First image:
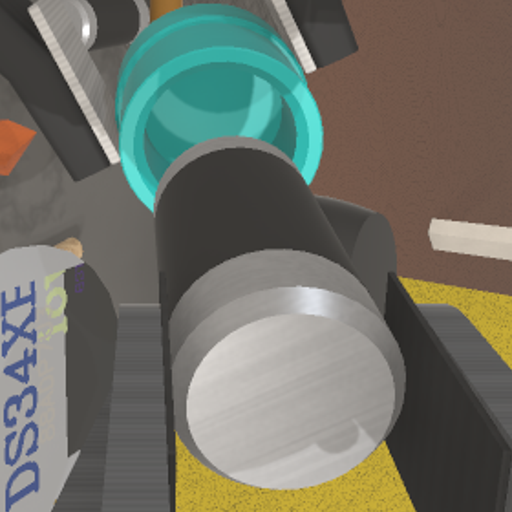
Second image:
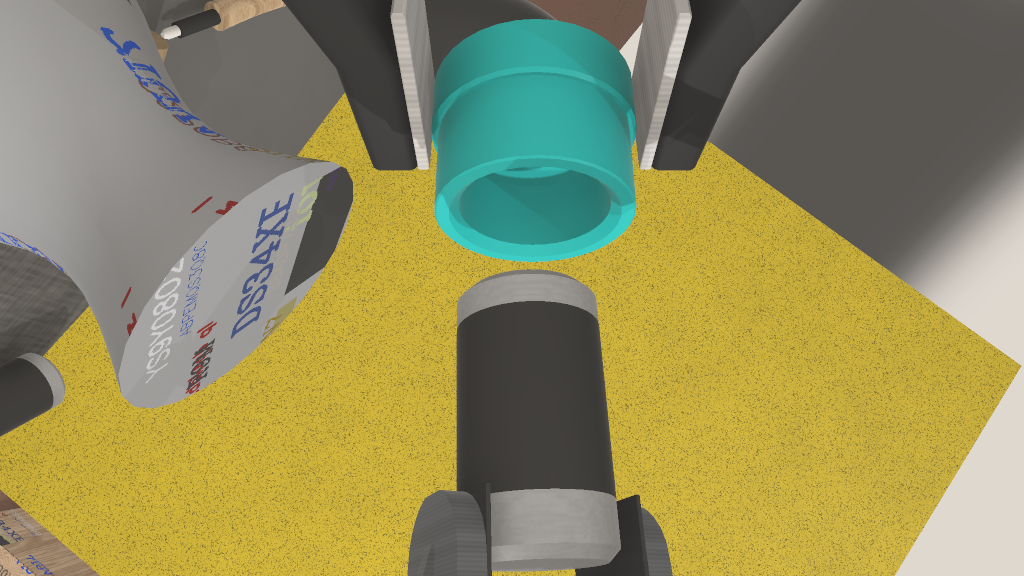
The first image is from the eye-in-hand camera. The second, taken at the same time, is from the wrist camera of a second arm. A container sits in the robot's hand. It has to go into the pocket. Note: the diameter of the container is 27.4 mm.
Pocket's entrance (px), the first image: x=221, y=145
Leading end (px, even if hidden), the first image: x=229, y=203
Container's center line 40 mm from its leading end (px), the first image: x=273, y=349
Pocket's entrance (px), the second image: x=534, y=216
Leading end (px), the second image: x=526, y=297
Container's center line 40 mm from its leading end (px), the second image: x=536, y=506
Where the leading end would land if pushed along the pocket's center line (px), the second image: x=525, y=225
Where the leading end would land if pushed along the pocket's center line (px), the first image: x=220, y=163

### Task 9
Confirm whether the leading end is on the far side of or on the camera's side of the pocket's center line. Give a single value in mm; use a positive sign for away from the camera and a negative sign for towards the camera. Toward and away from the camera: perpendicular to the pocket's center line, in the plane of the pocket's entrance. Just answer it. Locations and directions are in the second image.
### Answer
3.4

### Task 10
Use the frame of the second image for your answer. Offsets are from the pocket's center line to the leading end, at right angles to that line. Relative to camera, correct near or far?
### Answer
Near

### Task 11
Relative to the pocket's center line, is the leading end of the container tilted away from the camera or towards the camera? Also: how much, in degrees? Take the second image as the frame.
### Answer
Away, 1 deg

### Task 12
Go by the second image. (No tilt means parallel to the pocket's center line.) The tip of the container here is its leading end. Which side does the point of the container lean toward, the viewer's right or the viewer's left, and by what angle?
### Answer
The viewer's left, 2°

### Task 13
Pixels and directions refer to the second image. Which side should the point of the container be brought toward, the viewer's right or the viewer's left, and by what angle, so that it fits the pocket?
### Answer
The viewer's right, 2°

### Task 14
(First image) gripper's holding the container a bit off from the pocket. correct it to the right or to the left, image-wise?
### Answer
to the right

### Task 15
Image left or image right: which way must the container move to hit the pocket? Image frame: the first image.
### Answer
Image right
